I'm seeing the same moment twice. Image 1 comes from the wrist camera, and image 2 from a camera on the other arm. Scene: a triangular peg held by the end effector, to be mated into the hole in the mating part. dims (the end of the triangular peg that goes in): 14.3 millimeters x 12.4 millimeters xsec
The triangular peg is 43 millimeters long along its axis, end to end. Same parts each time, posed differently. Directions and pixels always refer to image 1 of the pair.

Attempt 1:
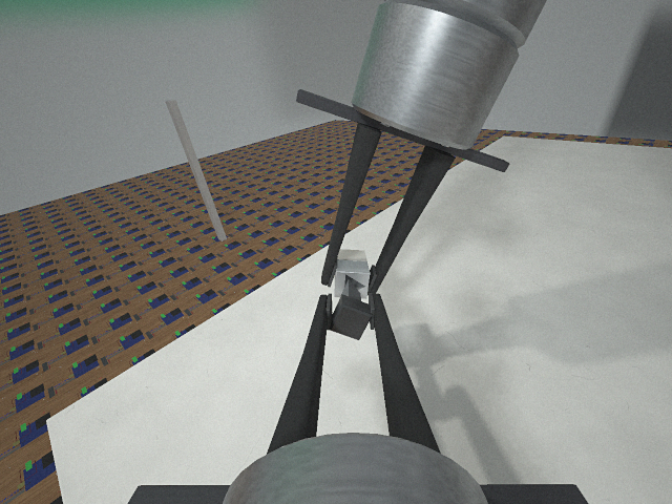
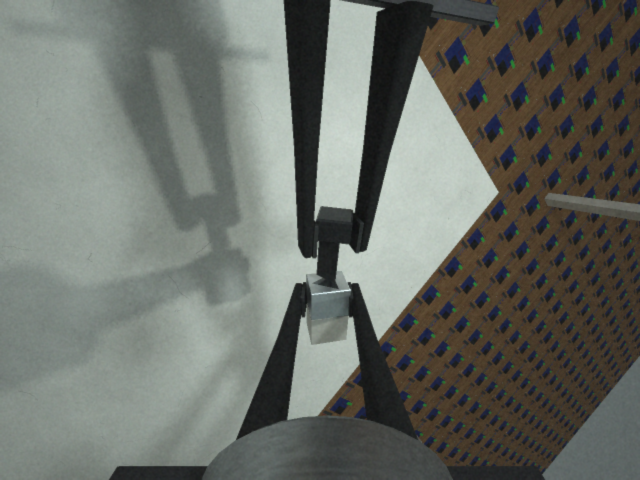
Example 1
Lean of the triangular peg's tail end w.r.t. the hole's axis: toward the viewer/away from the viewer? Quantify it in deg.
2° toward

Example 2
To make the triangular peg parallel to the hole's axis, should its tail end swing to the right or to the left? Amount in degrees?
2° right

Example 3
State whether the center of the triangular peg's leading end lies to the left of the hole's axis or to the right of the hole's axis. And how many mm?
2 mm left

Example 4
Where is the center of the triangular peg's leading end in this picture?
(350, 289)

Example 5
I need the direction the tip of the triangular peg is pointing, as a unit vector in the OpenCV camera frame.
[0.01, -0.39, 0.92]

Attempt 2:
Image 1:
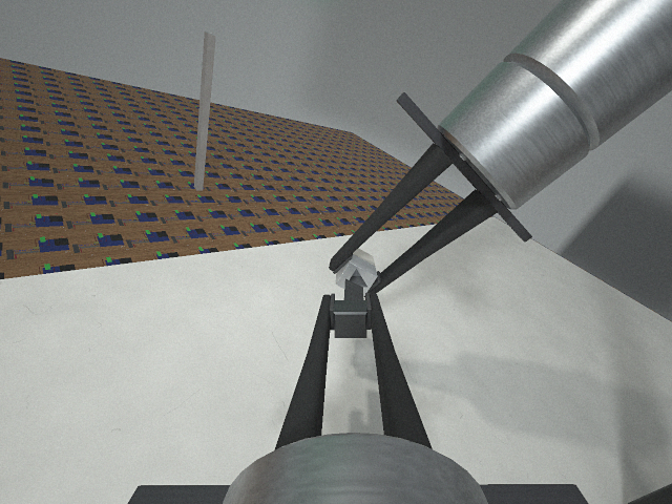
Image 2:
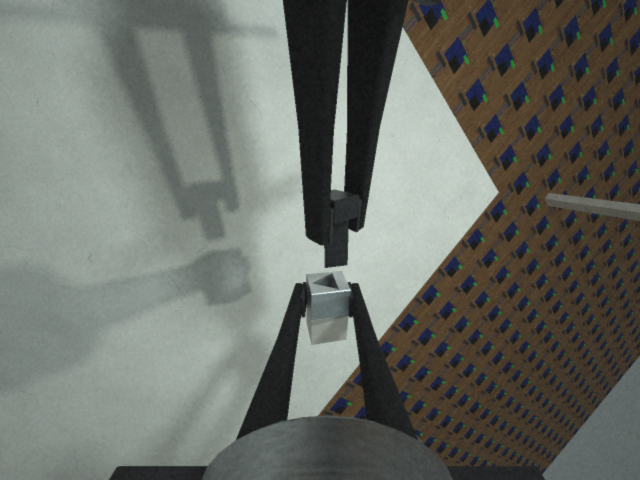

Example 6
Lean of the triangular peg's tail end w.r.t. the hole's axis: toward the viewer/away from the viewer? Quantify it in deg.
5° away

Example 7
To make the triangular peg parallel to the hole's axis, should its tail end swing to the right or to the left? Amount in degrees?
2° right

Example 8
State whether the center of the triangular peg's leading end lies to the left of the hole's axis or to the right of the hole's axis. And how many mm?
4 mm left

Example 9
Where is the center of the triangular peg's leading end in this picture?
(351, 287)

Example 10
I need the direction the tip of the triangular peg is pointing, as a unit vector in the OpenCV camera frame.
[0.04, -0.47, 0.88]

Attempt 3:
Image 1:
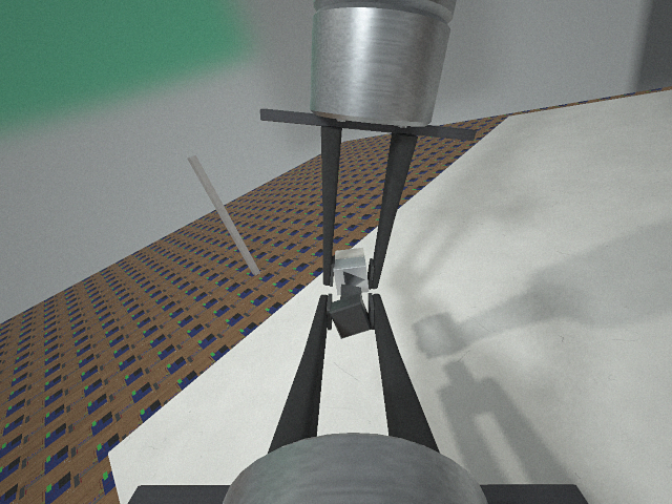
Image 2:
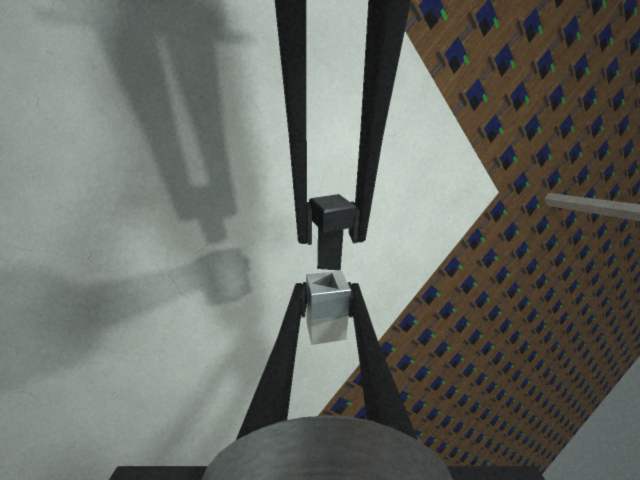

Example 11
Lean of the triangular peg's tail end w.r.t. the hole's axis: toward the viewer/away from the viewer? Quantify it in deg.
2° toward

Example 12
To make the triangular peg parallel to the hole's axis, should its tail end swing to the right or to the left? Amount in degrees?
0°

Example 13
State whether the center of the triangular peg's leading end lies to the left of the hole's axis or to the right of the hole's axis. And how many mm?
1 mm left

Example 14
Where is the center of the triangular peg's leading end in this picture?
(350, 290)

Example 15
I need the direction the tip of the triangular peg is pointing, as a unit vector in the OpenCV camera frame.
[0.01, -0.33, 0.94]

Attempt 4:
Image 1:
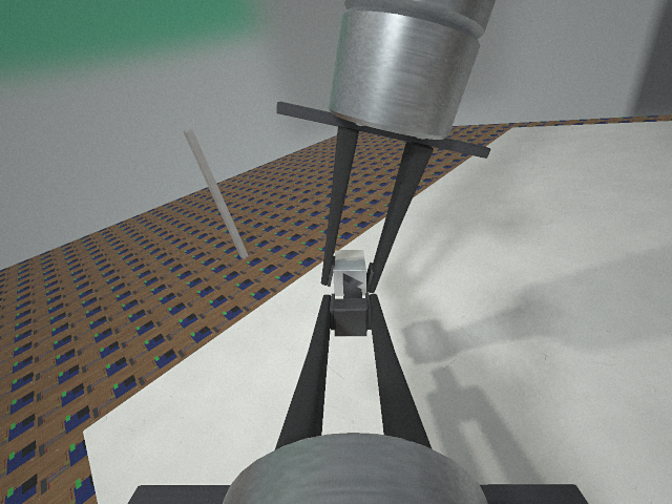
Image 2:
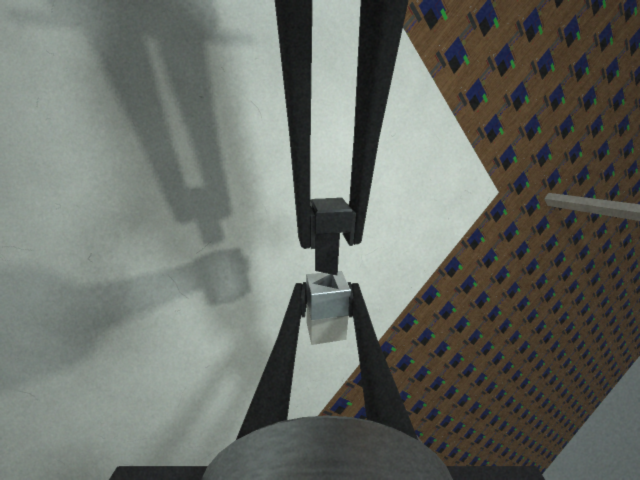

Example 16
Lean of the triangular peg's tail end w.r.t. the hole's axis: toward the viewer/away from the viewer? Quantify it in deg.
0°

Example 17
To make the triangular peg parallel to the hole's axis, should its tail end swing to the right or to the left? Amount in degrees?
0°

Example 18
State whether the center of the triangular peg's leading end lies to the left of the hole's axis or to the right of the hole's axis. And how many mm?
0 mm

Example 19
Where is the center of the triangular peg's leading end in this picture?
(350, 289)

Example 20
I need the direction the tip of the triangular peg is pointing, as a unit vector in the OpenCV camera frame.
[0.01, -0.39, 0.92]

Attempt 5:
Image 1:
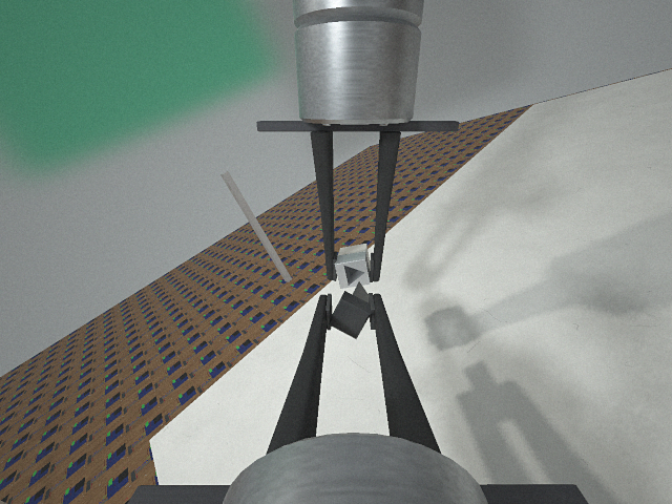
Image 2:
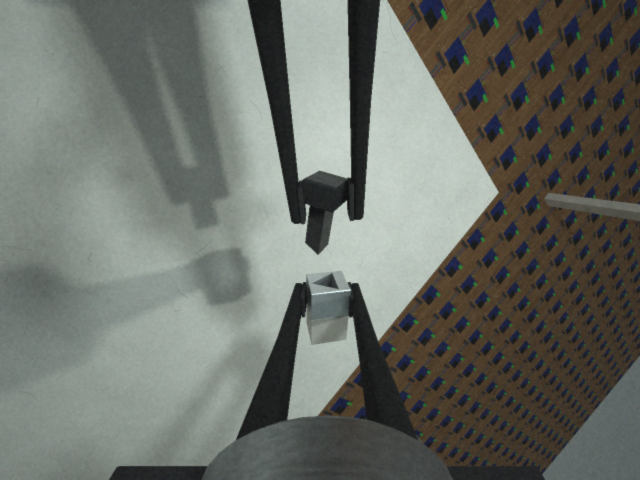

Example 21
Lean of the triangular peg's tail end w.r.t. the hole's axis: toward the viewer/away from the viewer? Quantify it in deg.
2° toward

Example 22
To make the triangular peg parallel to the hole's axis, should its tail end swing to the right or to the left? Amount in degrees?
7° right

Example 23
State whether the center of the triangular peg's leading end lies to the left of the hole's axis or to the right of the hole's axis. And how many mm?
7 mm right

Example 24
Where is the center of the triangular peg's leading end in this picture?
(360, 291)

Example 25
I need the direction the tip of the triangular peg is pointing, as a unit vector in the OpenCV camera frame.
[0.21, -0.29, 0.93]

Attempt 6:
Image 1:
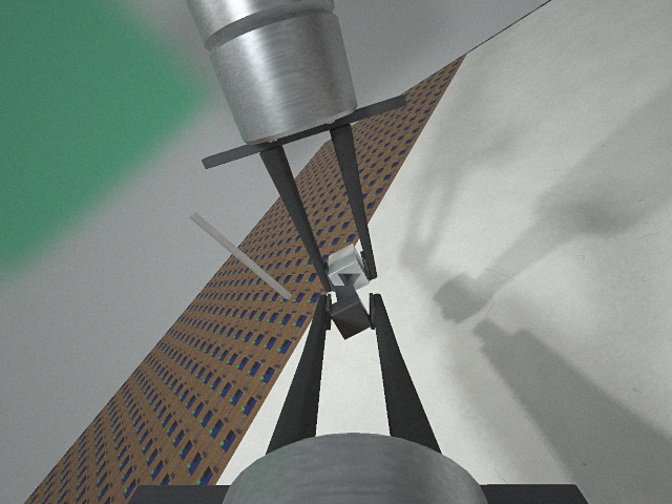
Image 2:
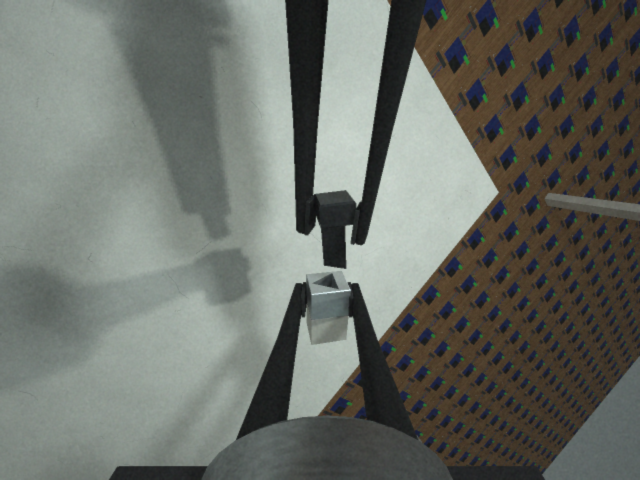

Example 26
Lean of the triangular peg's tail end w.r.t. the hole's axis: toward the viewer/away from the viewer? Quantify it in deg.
2° toward

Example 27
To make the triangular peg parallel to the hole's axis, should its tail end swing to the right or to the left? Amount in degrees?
5° left

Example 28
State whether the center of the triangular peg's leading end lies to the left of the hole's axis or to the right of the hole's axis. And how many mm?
5 mm left

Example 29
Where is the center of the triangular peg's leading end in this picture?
(343, 291)

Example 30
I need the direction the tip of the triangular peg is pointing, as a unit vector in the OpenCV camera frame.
[-0.12, -0.32, 0.94]
